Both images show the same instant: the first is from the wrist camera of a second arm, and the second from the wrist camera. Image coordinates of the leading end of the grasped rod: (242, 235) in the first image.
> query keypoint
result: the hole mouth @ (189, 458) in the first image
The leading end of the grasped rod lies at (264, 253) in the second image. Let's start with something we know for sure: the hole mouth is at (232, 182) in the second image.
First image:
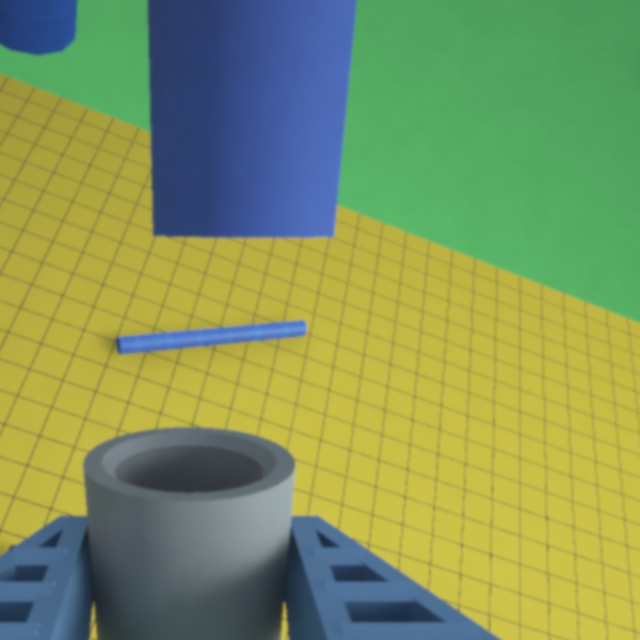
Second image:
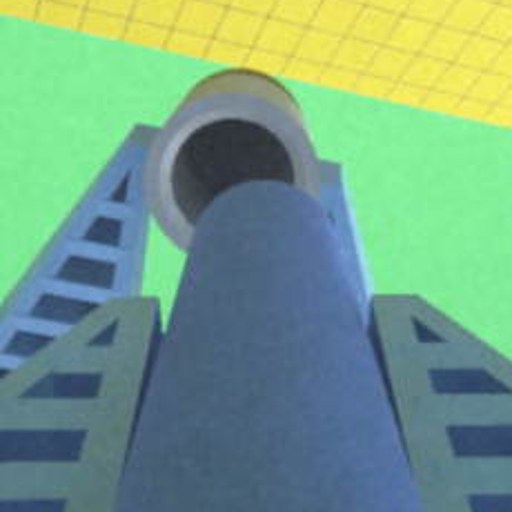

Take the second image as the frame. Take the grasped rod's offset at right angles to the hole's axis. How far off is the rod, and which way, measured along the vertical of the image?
4 mm toward the bottom
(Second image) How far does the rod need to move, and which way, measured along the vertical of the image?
4 mm toward the top
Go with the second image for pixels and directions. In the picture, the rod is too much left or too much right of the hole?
Too much right
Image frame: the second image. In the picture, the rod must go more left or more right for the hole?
More left
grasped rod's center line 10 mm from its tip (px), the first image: (246, 130)
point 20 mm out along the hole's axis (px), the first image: (189, 304)
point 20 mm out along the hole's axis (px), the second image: (228, 209)
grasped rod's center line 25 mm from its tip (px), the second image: (265, 312)
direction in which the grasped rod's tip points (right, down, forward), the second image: [-0.01, -0.30, 0.95]
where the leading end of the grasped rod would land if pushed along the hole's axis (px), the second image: (264, 208)
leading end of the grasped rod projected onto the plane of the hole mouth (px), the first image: (233, 467)
